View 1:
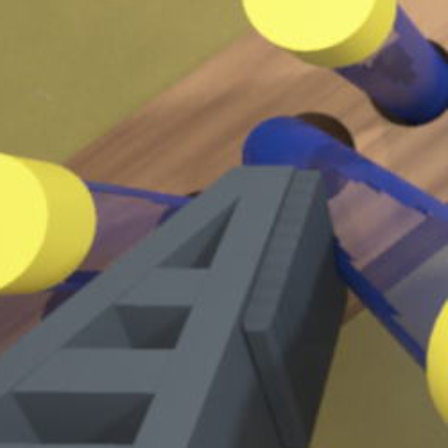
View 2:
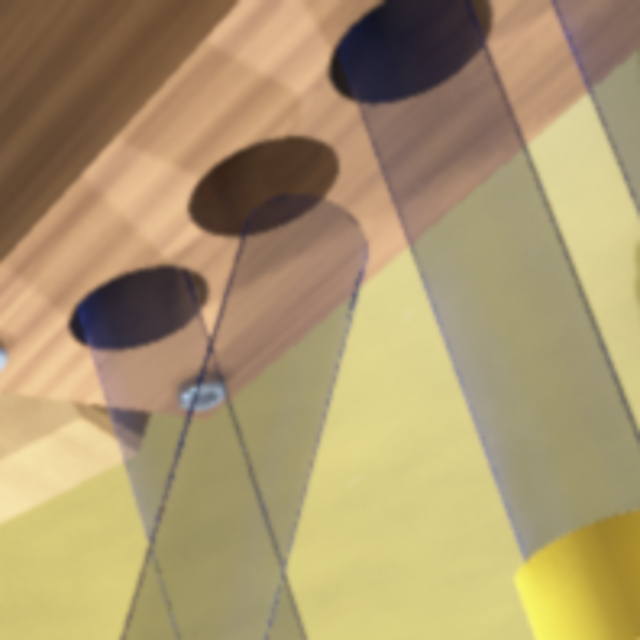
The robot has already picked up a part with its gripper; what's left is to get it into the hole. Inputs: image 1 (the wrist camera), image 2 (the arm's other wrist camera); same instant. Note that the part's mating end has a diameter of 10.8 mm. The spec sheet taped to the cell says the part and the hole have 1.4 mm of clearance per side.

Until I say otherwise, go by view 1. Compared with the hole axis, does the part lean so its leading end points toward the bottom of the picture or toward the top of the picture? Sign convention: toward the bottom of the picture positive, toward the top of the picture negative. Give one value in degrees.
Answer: -4

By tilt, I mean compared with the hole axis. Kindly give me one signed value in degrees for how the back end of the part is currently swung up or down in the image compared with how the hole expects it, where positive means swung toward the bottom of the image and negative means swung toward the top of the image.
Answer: +4°

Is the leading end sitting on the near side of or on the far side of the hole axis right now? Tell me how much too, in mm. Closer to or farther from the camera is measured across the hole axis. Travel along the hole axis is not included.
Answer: Far side, 2.2 mm

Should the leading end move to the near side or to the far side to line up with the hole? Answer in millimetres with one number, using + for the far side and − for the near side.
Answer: -2.2

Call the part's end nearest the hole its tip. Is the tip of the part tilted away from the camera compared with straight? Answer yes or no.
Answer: yes

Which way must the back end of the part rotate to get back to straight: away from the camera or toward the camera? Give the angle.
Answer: Away from the camera, 31°
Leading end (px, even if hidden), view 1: (281, 153)
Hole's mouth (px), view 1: (309, 158)
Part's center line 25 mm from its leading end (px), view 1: (319, 183)
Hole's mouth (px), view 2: (263, 188)
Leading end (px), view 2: (308, 234)
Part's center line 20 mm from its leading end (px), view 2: (254, 426)
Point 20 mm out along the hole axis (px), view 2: (332, 390)
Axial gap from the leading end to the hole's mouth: 5.6 mm
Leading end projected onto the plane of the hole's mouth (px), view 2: (289, 179)
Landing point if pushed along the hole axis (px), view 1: (293, 157)

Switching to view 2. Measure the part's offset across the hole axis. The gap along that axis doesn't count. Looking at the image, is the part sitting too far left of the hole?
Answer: No

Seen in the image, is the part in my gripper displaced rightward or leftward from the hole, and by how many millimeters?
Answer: Rightward, 2.3 mm

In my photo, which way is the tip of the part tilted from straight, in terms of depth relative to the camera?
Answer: Away from the camera
